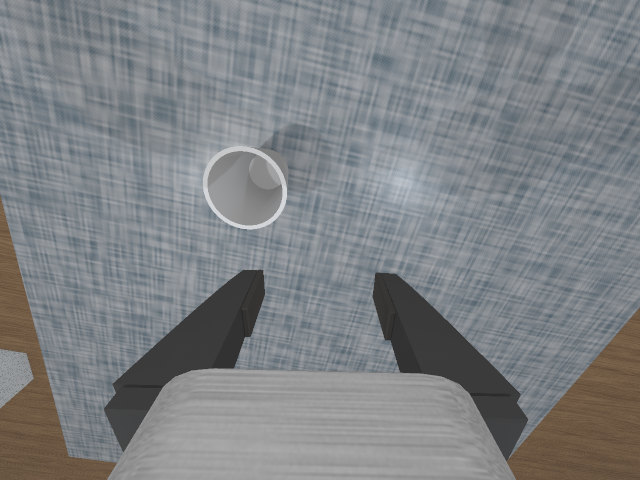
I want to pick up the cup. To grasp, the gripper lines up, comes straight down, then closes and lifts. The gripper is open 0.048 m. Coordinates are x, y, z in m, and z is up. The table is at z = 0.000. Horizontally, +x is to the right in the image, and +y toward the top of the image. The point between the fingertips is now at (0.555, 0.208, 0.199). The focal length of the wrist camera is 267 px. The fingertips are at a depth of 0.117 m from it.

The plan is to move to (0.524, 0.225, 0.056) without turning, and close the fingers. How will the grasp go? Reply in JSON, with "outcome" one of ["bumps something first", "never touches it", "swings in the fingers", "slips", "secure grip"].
{"outcome": "secure grip"}

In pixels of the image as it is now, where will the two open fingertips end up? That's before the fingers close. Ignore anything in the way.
(261, 180) and (314, 181)

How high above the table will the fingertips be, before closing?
0.056 m

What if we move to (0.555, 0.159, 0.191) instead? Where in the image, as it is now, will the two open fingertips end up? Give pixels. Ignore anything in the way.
(275, 349) and (363, 352)

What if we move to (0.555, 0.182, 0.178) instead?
(276, 302) and (363, 304)
